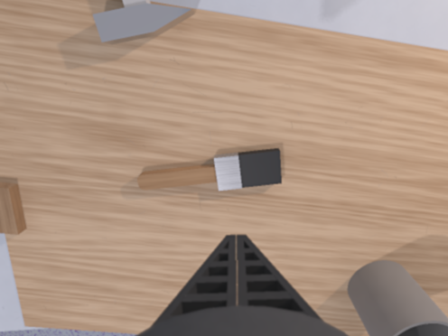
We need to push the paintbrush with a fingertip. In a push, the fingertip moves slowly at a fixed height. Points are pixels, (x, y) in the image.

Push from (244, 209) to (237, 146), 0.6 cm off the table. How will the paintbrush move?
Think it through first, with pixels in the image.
In the image, it goes mostly up.
The center of mass is at (219, 172).
The push's line passes right of the center of mass.
Pushing up, right of the center of mass, turns it counterclockwise.
Answer: It slides, and turns counterclockwise by about 35° (seen from above).
